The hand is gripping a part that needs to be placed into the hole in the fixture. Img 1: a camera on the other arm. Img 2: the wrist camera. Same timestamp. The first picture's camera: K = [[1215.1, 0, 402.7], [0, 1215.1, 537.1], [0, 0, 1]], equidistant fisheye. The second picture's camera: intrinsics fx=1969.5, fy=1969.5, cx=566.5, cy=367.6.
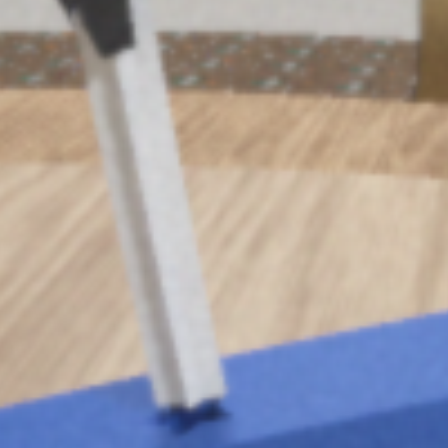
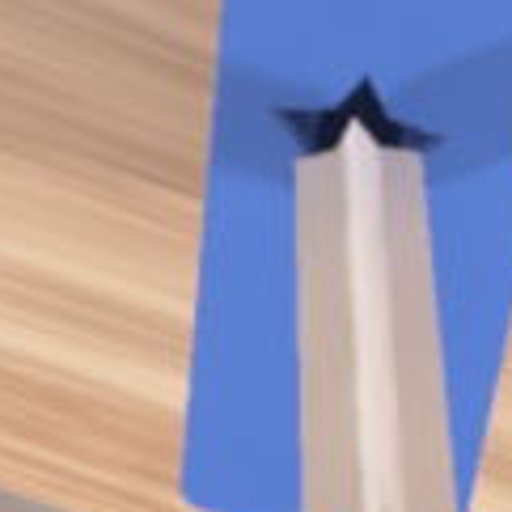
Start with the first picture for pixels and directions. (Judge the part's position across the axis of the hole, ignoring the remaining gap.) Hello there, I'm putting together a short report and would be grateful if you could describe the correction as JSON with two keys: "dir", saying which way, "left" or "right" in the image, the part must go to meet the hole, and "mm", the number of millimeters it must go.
{"dir": "left", "mm": 1}
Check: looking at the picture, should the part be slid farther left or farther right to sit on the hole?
Farther left
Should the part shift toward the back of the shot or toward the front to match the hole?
Toward the front
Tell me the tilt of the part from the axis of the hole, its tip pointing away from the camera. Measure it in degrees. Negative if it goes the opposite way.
-8
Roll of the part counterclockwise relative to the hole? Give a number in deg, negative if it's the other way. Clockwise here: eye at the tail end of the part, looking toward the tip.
+11
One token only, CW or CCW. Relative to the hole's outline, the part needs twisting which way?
CW
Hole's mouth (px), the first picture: [189, 411]
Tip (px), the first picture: [192, 396]
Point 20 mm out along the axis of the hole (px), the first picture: [165, 310]
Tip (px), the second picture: [359, 171]
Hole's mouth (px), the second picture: [355, 147]
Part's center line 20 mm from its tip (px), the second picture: [367, 299]
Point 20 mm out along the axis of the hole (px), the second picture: [333, 268]
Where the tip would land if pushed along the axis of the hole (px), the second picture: [361, 158]
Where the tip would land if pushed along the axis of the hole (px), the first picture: [195, 407]
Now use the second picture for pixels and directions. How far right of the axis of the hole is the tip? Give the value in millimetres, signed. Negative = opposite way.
+1
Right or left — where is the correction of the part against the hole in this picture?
Left
